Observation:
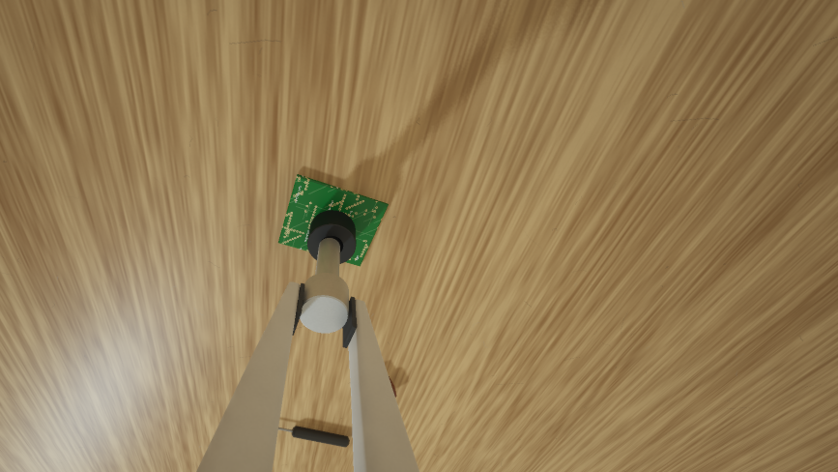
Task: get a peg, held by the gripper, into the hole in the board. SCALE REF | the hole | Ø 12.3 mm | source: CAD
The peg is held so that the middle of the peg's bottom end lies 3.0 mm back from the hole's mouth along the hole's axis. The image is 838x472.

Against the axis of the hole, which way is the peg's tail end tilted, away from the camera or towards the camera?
Towards
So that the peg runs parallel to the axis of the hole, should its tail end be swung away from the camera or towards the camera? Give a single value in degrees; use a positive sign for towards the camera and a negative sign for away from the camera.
-2.6
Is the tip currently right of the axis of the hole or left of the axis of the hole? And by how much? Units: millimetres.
1.0 mm left
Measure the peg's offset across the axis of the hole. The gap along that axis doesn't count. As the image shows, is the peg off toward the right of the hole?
No
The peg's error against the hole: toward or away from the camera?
Toward
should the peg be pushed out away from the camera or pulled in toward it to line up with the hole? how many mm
pushed out away from the camera, 1.0 mm
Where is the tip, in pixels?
[329, 247]
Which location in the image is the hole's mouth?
[331, 245]
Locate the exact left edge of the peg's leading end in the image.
[318, 246]
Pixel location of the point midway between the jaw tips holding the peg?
[324, 300]
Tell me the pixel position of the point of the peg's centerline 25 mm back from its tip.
[327, 275]
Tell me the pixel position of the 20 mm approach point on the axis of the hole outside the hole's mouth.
[330, 268]
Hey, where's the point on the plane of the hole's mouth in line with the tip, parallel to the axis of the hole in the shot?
[329, 244]
